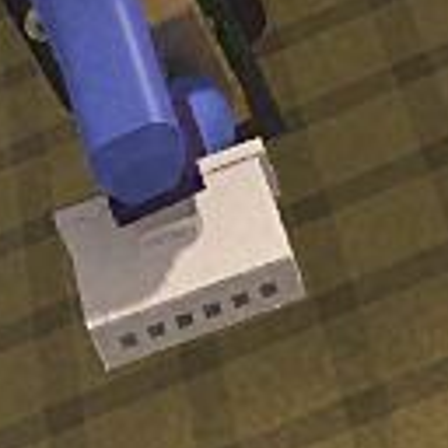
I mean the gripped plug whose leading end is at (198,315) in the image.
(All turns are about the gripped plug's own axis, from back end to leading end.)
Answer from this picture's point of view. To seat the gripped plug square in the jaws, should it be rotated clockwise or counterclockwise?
Counterclockwise
